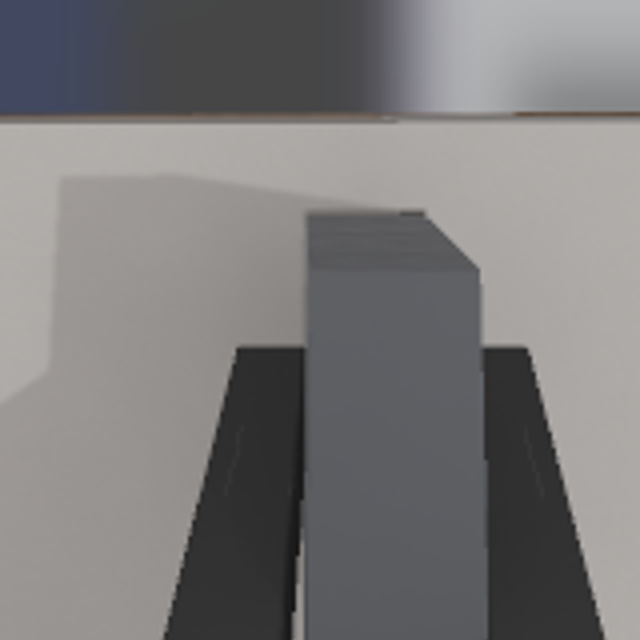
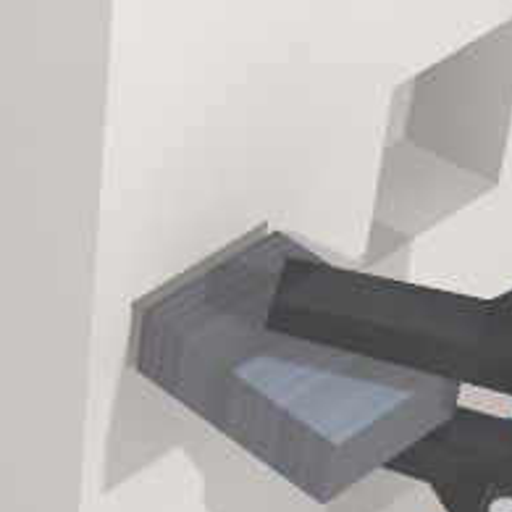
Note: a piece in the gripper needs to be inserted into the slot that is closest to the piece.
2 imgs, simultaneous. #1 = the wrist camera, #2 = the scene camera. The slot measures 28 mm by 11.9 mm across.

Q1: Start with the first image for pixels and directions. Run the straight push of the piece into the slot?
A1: Not yet. Tilt the piece's back end 3° right, pivoting on its leading end. Then push it straight in.
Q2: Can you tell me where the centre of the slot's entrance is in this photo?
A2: (364, 370)
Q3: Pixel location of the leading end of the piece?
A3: (366, 374)
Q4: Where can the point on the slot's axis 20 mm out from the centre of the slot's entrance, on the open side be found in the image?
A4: (393, 430)
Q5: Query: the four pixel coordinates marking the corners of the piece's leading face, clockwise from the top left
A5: (306, 216), (425, 215), (429, 541), (303, 543)
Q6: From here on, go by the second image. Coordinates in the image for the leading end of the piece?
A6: (206, 298)
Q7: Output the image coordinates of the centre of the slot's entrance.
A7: (197, 293)
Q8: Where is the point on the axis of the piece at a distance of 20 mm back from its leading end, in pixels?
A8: (311, 371)
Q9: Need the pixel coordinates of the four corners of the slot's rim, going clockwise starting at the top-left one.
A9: (131, 302), (268, 219), (259, 285), (126, 368)
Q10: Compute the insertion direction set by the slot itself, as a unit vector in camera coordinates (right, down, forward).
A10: [-0.67, -0.53, 0.53]
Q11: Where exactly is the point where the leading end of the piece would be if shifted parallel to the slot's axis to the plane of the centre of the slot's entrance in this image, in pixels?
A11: (197, 293)
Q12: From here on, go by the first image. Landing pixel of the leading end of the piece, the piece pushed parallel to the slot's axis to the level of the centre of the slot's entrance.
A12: (364, 370)
